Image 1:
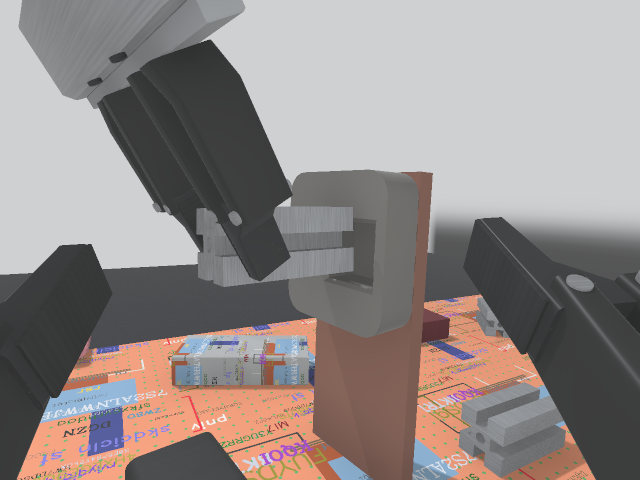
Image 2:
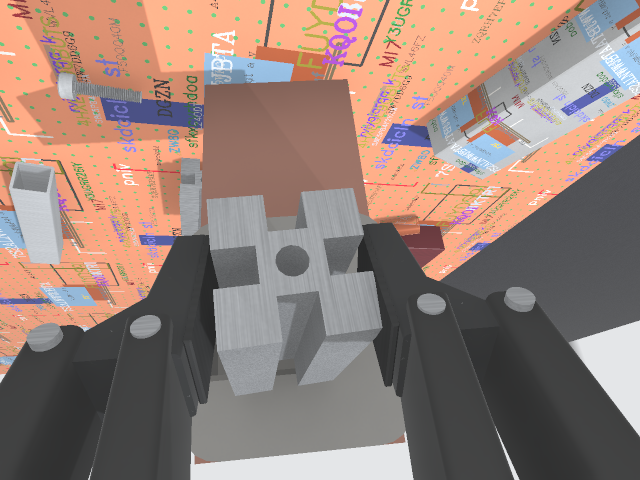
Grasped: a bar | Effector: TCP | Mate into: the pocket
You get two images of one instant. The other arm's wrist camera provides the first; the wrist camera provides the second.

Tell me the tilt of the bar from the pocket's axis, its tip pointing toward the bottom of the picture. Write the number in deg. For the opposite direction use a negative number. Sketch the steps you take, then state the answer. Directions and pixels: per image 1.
Tip at [333, 238]
50 mm back along its center line: [239, 243]
If it were straight, that would be at [244, 243]
The difference has a component of 0.9 px toward the top of the picture
At about 2.39 px/mm, that's 0.9 / 2.39 = 0.4 mm
Its back end leans asin(0.4 / 50) = 0° that way
Final answer: 0

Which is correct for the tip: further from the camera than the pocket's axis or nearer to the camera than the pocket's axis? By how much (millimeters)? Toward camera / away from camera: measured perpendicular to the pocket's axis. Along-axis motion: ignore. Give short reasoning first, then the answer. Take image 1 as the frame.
Image 1: tip at [333, 238], pocket at [347, 252]
Image 2: tip at [278, 339], pocket at [254, 323]
Let g be the gap along the axis, d the offset away from image 1's camera, and s the offset downward in image 1
s ≈ -7.8 mm
In image 1 it looks 6.2 mm out along the axis: 0.71 g + 0.7 d + 0.02 s = 6.2
In image 2 it looks 5.2 mm across the axis (right is positive): 0.99 d + 0.15 s = 5.2
Solving: g = 2.6 mm, d = 6.4 mm
Final answer: 6.4 mm further

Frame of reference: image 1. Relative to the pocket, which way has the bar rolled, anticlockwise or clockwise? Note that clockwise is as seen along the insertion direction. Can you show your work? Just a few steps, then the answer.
Across its tip, its midline runs from [333, 207] to [334, 268]
Matched to the pocket, that would run from [334, 207] to [332, 267]
So it's rolled about 4° anticlockwise
Final answer: Anticlockwise

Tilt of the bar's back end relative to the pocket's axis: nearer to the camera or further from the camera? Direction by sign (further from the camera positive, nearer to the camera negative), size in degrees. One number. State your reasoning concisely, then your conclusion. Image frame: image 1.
If it were straight, the bar would be seen about 48° from end-on
It's seen about 53° from end-on
Its back end leans 53 - 48 = 5° further from the camera, so its tip points nearer to the camera
Final answer: 5

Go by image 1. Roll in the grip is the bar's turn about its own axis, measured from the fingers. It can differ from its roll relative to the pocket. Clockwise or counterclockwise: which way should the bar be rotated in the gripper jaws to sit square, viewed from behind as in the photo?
Clockwise
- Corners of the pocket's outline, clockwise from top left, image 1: [328, 219], [372, 224], [369, 289], [326, 277]
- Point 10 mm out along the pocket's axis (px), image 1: [332, 254]
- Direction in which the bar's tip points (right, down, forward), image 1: [0.82, -0.05, 0.58]
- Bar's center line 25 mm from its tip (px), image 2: [282, 317]
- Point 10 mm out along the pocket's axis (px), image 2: [251, 314]
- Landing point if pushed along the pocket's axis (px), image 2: [279, 340]
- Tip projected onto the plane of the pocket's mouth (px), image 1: [337, 237]
